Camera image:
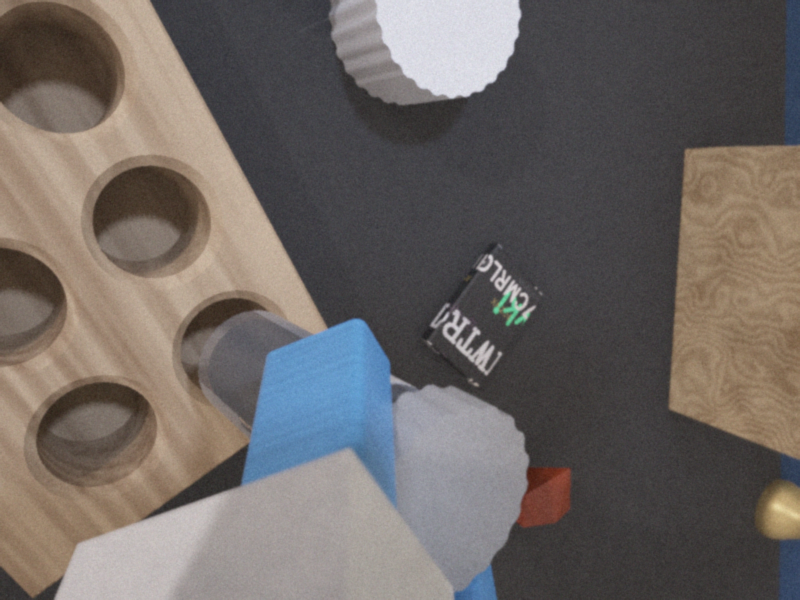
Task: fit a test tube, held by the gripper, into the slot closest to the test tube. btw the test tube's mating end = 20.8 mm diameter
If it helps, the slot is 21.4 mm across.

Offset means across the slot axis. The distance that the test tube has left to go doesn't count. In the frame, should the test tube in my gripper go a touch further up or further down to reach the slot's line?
down
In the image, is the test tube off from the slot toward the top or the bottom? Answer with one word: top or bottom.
top
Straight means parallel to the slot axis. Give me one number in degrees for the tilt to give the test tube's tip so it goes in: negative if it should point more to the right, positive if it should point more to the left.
-7°
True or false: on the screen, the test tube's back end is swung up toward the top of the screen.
False
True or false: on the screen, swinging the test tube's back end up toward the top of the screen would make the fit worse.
False
